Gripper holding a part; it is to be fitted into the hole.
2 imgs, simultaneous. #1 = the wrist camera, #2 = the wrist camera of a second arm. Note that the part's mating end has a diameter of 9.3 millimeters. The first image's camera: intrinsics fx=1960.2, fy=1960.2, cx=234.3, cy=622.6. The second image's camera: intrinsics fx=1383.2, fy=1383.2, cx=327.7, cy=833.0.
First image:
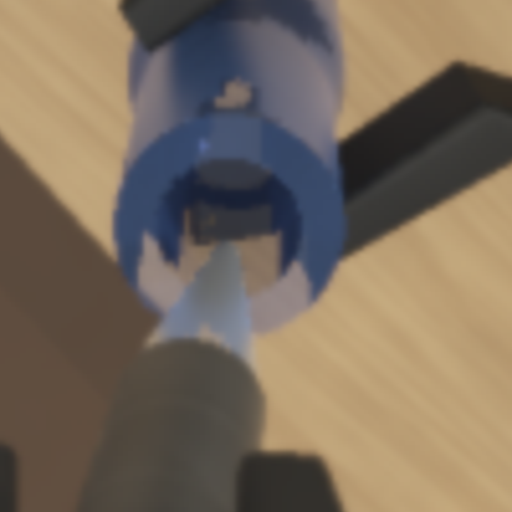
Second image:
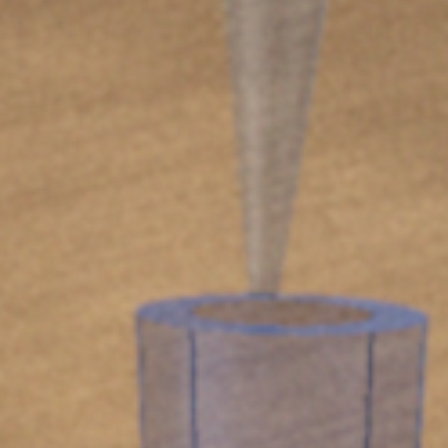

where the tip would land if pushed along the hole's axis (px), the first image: [227, 249]
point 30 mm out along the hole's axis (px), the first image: [220, 383]
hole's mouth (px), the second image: [282, 312]
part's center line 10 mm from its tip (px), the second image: [270, 112]
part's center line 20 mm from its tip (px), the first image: [204, 349]
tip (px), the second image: [263, 295]
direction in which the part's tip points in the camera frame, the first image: [0.07, -0.49, 0.87]
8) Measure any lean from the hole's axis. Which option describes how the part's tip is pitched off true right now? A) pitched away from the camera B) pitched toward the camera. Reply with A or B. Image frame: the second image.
B
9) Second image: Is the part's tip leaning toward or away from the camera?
It's leaning toward the camera.
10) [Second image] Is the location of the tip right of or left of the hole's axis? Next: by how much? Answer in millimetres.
1.2 mm left
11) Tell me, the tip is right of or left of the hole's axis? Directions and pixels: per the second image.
left
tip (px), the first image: [227, 252]
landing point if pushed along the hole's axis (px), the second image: [263, 309]
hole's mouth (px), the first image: [228, 230]
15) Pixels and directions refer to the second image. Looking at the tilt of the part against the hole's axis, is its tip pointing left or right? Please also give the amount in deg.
2 deg left
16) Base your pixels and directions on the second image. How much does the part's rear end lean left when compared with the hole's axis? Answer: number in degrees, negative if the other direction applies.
-2
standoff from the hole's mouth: 0.8 mm
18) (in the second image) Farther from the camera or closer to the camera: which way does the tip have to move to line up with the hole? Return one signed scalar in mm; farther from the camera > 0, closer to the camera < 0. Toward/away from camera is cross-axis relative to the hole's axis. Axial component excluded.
-1.0
